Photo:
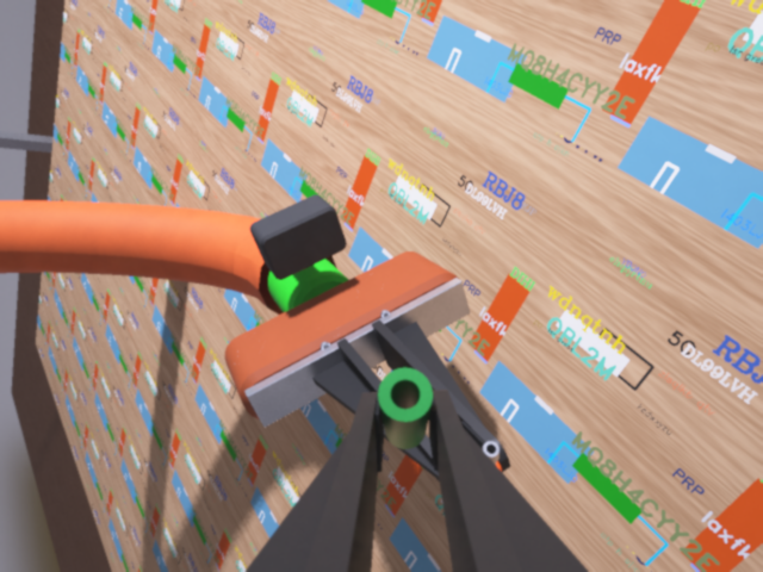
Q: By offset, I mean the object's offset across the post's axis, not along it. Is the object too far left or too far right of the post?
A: left
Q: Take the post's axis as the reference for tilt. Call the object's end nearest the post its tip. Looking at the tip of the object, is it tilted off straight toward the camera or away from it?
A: Away
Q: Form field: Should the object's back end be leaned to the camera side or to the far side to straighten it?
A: The back end should be leaned 9.3° to the far side.
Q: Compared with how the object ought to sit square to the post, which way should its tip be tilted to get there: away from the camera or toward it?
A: Toward it
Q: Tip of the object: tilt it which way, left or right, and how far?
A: 2.5° to the right
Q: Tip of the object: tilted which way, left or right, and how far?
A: 2.5° to the left
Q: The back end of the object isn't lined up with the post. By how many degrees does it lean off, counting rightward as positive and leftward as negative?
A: +2.5°
